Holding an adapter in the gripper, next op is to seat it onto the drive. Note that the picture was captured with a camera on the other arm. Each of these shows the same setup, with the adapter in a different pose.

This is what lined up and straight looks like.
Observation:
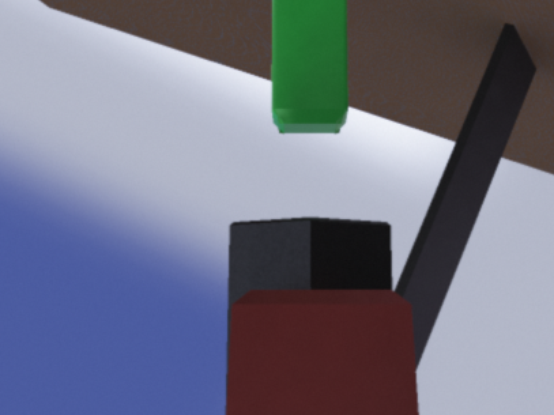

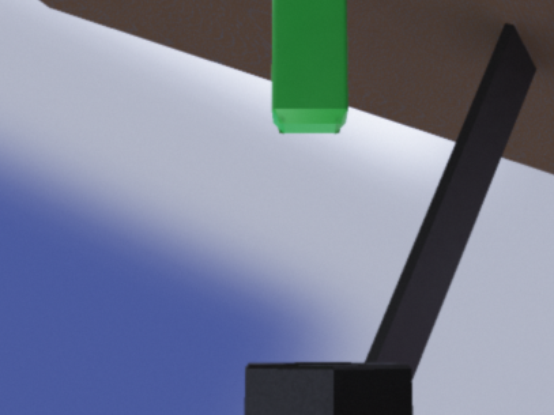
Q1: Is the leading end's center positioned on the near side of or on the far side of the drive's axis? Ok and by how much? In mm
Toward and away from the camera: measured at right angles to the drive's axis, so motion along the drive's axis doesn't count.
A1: 1.0 mm to the far side
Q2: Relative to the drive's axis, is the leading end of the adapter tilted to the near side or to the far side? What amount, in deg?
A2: 0°
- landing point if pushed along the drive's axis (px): [323, 130]

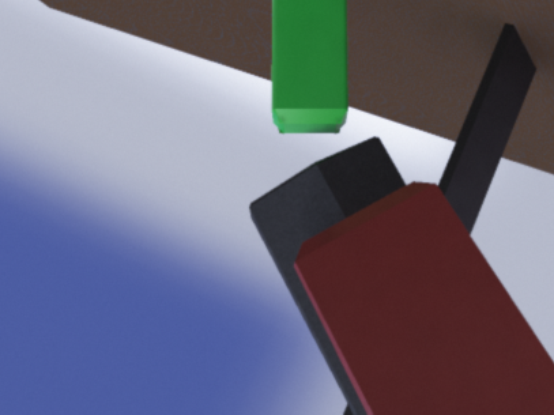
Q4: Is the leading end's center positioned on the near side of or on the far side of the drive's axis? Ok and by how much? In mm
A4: 6.0 mm to the far side
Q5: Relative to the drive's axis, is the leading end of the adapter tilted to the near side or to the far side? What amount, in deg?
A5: 1° to the near side
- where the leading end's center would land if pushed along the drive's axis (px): [311, 141]

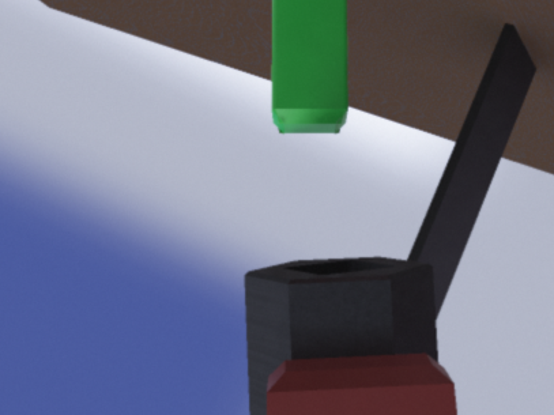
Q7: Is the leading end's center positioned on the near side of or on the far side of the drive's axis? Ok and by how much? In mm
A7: 3.6 mm to the near side
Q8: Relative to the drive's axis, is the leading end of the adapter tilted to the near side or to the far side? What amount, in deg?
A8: 11° to the near side
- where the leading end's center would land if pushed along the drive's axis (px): [336, 119]

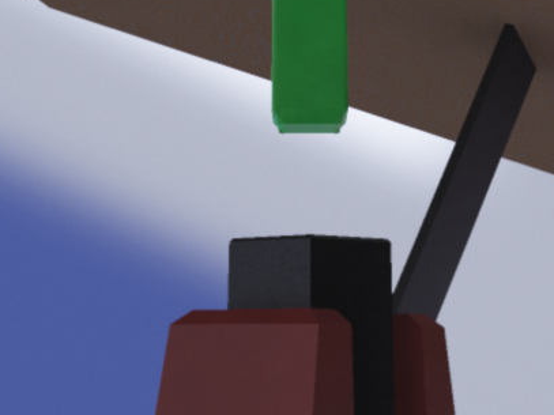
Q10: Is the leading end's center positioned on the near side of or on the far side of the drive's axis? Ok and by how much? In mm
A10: 0.1 mm to the far side
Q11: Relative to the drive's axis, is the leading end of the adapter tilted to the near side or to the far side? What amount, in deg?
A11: 0°
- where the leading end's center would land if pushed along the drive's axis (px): [309, 128]
